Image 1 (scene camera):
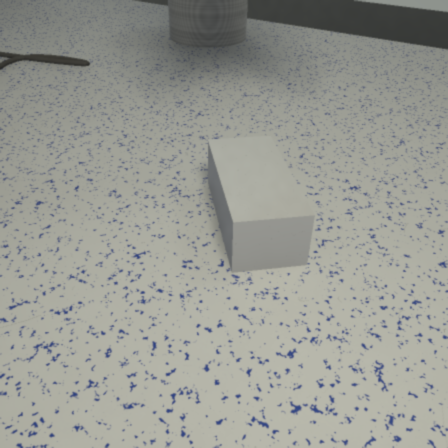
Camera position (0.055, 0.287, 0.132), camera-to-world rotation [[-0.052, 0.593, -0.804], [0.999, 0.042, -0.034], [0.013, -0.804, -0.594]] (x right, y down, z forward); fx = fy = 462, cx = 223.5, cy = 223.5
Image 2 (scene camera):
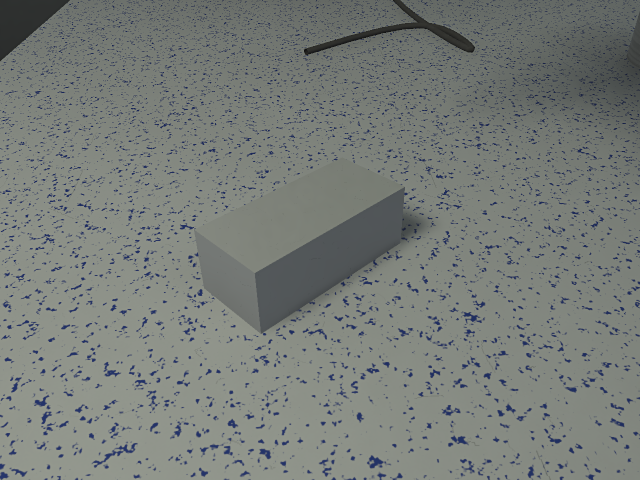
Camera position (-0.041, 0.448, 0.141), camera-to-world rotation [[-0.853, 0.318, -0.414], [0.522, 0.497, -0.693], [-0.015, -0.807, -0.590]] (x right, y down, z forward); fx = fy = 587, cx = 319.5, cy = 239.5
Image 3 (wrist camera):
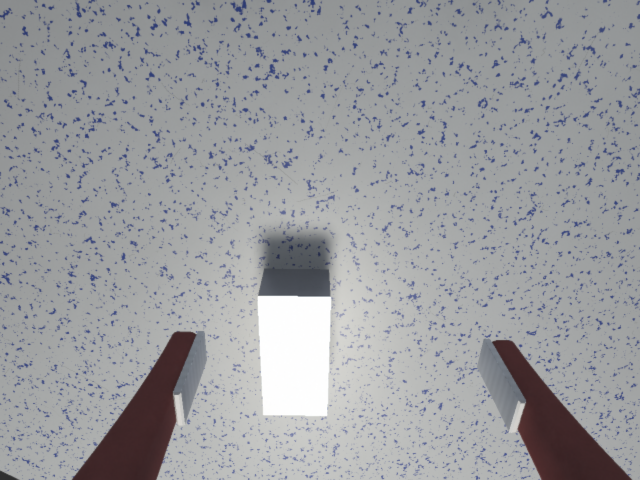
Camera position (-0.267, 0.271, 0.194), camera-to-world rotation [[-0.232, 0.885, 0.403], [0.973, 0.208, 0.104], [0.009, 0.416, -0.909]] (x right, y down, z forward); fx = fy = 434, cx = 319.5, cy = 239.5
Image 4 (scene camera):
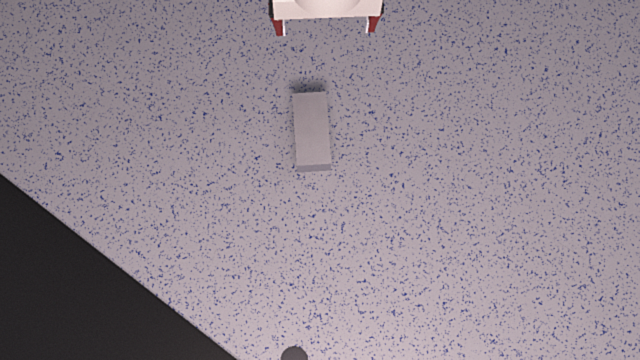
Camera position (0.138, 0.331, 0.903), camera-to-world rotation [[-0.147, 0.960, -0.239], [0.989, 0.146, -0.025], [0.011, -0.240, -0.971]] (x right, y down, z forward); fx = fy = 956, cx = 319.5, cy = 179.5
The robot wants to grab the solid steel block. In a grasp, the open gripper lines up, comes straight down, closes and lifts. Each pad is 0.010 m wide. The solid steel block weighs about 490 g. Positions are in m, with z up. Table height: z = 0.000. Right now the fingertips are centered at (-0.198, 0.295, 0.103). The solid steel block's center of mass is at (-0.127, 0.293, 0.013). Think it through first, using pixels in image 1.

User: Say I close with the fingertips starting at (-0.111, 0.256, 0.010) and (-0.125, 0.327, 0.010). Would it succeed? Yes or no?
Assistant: Open fingertips: (169, 219) and (324, 208)
Their height above the table: 0.010 m
Way in: clear.
The fingers overlap it by 0.016 m from their tips.
Width at the pads: 0.032 m
Once gripped, the pads press on it head-on.
Weight: about 490 g
Center of mass: (253, 196), 0.009 m horizontally from the middle of where it's gripped
The pads can hold that.
Answer: Yes
